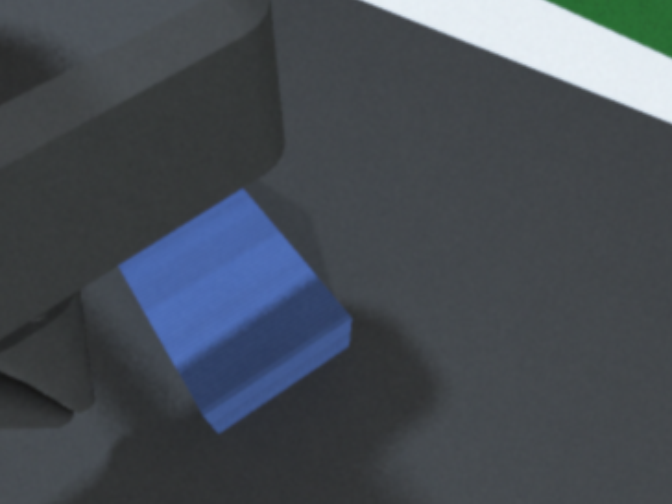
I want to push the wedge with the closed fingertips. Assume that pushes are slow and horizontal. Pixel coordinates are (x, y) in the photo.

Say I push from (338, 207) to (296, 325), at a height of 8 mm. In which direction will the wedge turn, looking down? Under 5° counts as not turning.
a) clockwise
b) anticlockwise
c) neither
a
